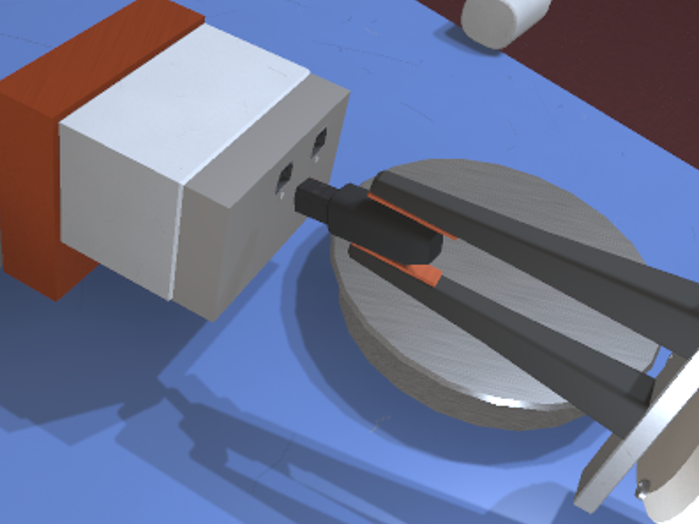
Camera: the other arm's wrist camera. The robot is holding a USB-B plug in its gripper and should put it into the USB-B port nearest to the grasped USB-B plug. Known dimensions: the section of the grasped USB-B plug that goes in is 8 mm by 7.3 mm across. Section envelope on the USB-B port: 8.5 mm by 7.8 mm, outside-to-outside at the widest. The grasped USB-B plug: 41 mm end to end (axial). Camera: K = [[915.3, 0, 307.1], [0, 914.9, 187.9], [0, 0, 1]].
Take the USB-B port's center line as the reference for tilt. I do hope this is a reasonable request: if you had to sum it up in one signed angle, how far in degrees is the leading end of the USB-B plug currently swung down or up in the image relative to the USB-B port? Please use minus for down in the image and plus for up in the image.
-3°

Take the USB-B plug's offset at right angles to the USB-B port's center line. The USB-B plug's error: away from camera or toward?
Toward the camera.

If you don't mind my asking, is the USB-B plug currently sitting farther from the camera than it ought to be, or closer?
closer

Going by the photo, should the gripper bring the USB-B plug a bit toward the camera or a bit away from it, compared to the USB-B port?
A bit away from the camera, 3.5 mm.

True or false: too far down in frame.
True

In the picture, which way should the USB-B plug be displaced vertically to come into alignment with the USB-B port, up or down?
Up

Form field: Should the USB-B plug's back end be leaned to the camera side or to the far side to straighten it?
The back end should be leaned 14° to the far side.
